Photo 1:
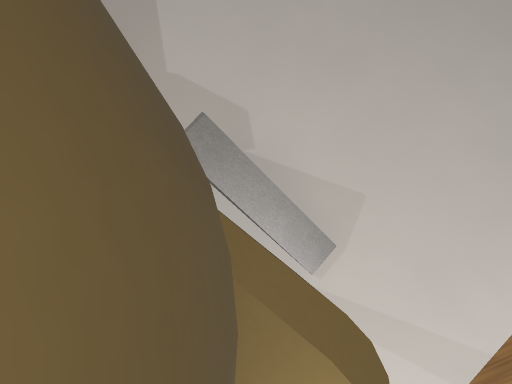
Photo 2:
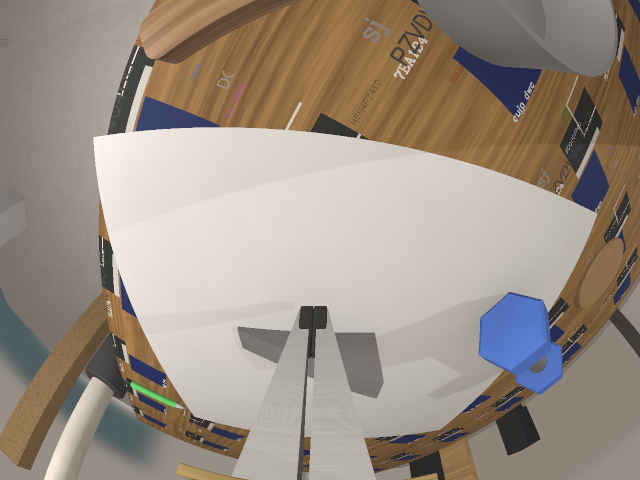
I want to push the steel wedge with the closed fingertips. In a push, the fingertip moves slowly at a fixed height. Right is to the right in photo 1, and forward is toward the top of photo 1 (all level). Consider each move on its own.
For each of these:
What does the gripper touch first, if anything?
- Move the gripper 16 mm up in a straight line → Nothing
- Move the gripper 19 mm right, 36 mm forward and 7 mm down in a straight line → The steel wedge
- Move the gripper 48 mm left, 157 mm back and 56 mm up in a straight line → Nothing
